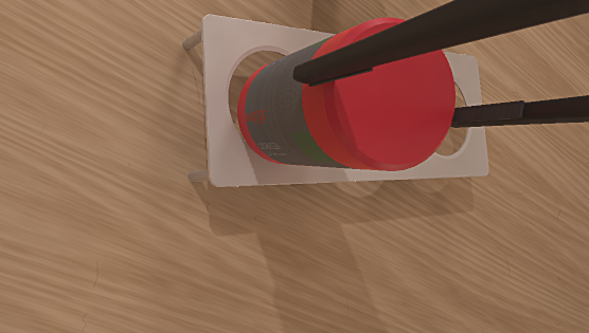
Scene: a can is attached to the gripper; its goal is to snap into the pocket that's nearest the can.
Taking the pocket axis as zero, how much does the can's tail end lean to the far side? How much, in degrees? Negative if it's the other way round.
-13.6
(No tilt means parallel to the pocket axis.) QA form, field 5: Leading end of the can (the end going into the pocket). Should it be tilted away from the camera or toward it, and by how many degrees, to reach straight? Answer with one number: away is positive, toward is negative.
-13.6°
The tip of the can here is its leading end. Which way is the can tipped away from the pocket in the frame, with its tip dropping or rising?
rising
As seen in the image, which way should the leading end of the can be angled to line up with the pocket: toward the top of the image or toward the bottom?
bottom
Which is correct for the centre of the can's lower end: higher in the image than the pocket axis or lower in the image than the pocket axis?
Lower
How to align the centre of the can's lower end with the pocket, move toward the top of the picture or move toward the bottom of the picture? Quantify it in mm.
Up, 5 mm
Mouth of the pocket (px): x=275, y=102
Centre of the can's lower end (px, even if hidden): x=283, y=113
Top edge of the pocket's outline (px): x=260, y=50
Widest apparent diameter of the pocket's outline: 108 px
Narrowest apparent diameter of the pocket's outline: 85 px
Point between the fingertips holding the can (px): x=376, y=98
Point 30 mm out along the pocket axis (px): x=322, y=88
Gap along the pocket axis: 5 mm
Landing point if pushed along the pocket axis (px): x=276, y=114
